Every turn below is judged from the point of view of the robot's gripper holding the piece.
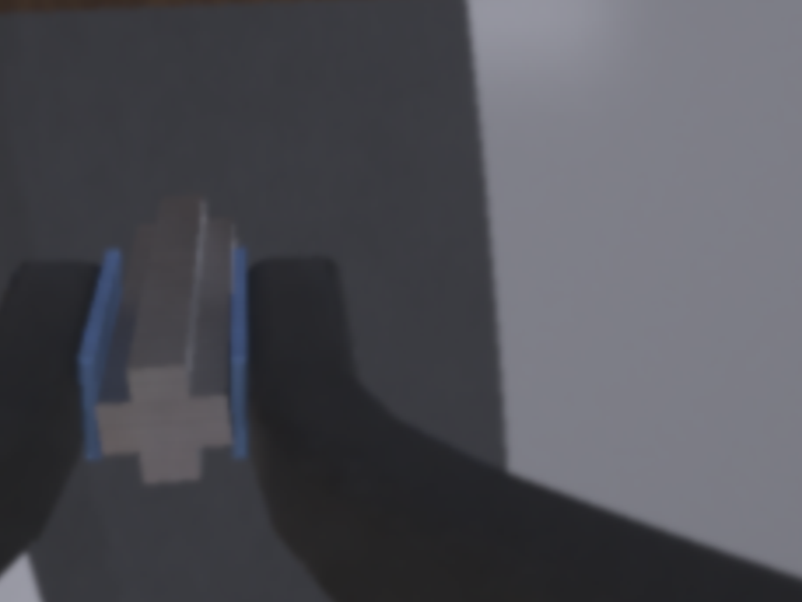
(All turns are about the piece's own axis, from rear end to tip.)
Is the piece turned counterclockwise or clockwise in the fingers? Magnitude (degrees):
5° counterclockwise
